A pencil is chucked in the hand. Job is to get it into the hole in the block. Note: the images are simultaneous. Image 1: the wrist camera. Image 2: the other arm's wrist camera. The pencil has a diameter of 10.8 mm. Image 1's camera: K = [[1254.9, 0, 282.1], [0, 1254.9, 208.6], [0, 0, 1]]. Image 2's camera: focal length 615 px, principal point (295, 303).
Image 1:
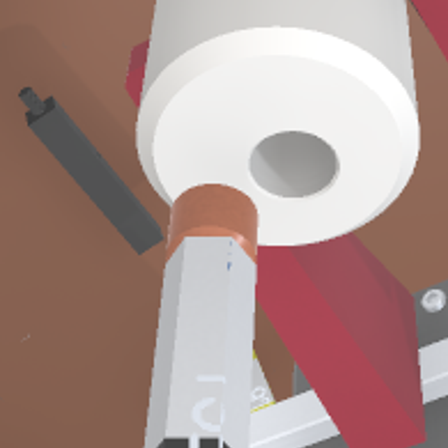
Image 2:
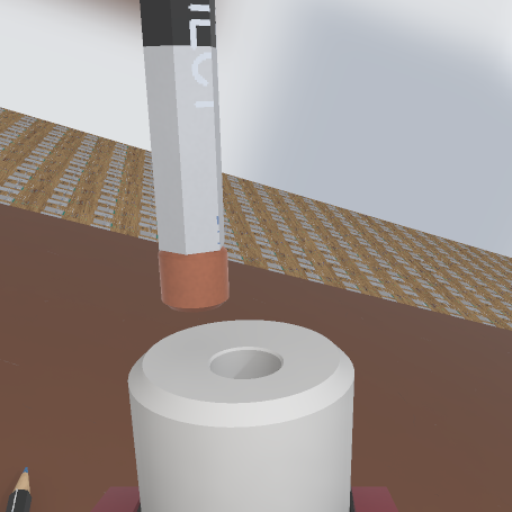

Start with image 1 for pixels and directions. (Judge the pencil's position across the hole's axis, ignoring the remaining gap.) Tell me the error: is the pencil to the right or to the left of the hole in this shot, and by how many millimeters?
To the left, 9.6 millimeters

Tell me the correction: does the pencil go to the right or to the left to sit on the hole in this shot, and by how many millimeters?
To the right, 9.6 millimeters
